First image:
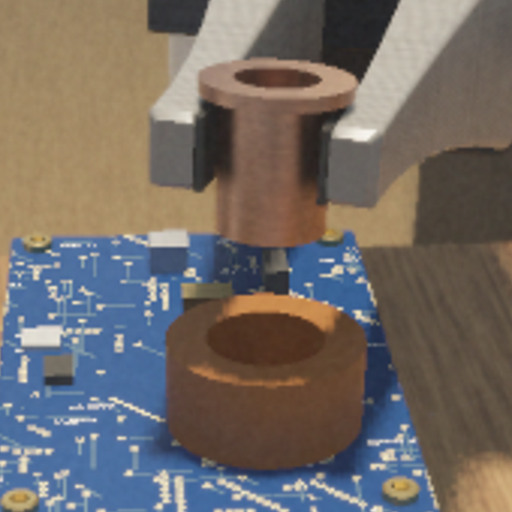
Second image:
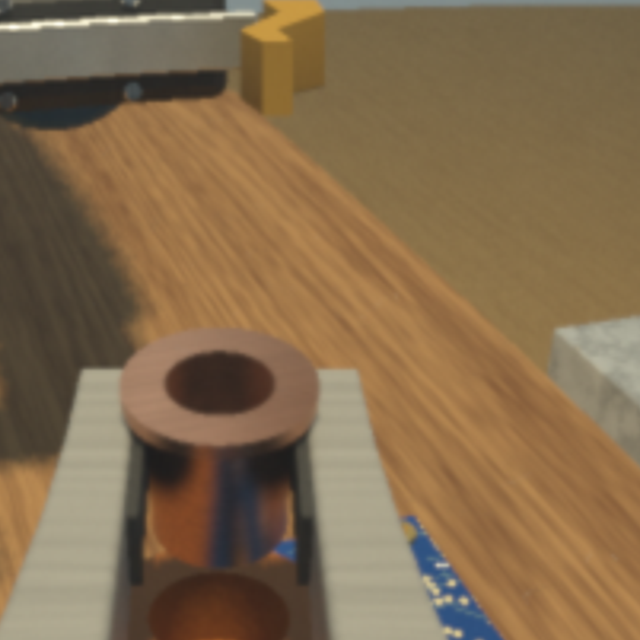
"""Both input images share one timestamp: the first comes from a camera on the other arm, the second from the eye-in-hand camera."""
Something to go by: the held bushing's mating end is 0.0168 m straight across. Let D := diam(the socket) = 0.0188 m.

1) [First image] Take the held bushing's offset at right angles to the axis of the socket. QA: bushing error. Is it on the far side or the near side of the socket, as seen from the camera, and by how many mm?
Far side, 1.1 mm
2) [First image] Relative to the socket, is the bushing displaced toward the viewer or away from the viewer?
Away from the viewer
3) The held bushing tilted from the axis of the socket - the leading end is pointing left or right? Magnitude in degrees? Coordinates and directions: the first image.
Left, 2°
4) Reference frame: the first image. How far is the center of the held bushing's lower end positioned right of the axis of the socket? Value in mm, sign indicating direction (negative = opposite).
0.4
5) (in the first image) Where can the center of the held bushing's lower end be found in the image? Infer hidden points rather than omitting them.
(270, 228)
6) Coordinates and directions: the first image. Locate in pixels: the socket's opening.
(265, 338)
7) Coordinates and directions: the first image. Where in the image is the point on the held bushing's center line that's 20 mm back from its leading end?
(277, 85)
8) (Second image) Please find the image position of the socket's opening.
(219, 617)
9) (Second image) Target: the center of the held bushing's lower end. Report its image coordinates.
(219, 520)
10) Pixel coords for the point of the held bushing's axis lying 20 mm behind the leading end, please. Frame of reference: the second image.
(219, 389)
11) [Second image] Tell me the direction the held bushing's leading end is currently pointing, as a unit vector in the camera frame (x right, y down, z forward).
[0.00, 0.81, 0.59]
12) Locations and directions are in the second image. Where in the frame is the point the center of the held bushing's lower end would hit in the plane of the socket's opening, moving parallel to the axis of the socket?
(218, 622)
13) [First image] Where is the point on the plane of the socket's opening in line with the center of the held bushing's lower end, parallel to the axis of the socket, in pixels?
(268, 334)
